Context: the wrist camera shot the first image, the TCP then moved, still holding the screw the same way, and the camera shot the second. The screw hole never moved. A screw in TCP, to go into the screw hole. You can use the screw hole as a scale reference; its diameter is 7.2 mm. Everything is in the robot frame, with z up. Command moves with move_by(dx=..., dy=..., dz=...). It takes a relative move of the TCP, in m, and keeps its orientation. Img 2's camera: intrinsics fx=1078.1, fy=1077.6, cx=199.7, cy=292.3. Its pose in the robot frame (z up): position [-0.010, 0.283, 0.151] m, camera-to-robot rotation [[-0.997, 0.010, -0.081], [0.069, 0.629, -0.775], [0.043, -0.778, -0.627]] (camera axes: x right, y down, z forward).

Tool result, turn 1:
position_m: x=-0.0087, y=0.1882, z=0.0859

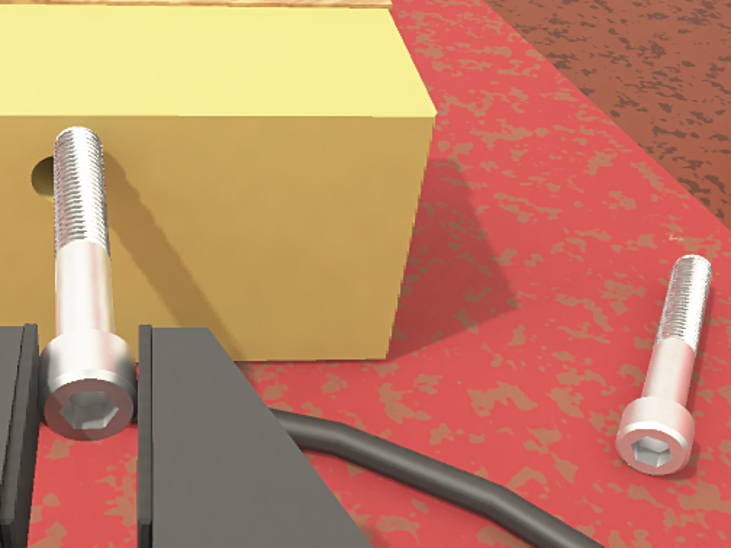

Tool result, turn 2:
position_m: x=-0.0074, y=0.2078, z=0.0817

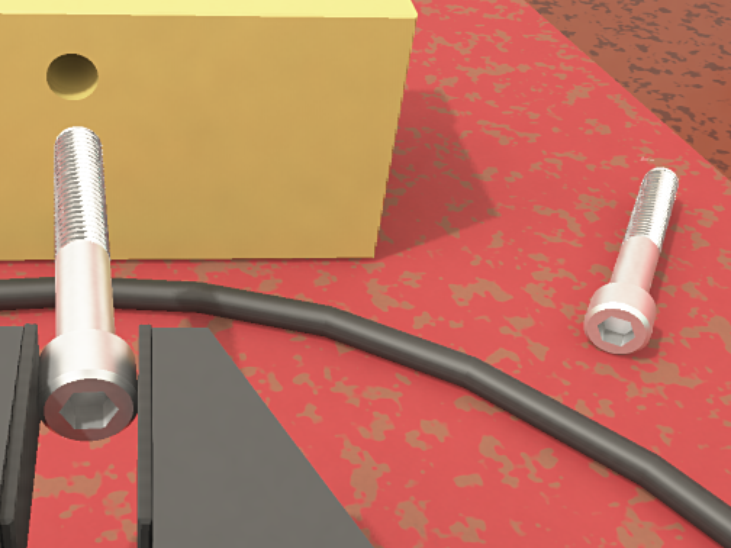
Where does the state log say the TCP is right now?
x=-0.0074, y=0.2078, z=0.0817
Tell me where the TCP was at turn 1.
x=-0.0087, y=0.1882, z=0.0859
